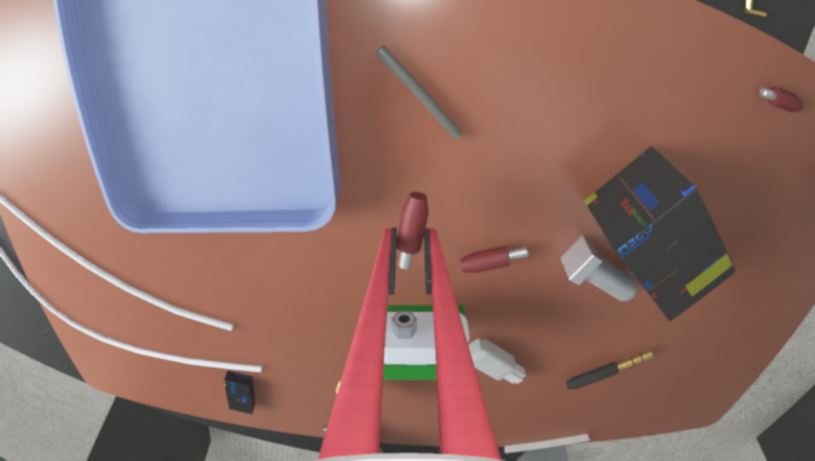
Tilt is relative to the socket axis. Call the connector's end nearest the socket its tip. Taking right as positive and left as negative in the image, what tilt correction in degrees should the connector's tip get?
9°
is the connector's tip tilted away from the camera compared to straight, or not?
no
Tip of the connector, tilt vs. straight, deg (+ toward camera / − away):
2°
